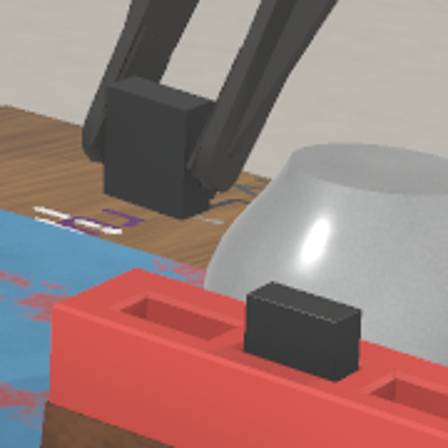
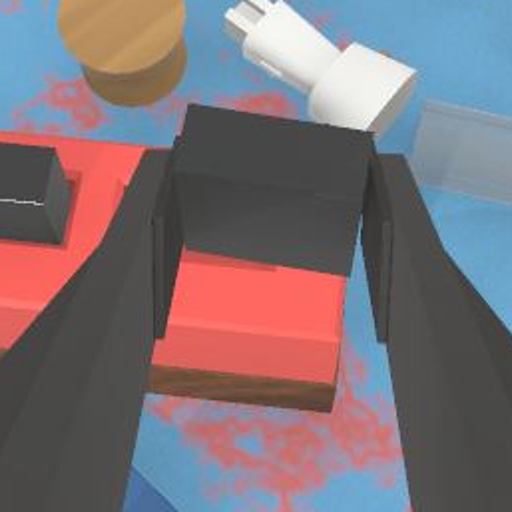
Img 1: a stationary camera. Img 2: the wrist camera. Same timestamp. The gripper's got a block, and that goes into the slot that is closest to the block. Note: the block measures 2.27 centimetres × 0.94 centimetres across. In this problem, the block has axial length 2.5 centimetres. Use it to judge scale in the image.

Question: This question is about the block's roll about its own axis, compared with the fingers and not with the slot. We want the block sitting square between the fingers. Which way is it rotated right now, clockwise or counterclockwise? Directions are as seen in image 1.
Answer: Right now it's rotated clockwise, by 9°.
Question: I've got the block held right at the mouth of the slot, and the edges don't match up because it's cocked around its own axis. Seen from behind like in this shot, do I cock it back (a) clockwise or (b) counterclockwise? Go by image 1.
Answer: b
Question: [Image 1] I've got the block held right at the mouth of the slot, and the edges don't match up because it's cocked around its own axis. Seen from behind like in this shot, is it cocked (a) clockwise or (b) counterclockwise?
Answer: a
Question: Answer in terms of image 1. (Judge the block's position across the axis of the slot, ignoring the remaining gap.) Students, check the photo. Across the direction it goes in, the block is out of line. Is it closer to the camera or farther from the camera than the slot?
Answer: Farther
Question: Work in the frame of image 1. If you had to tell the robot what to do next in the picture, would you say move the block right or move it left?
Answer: I'd say move it right.
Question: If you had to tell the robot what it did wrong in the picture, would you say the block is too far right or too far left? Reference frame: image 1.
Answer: I'd say it's too far left.
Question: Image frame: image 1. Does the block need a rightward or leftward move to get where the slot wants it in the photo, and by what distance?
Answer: Rightward, 5.4 mm
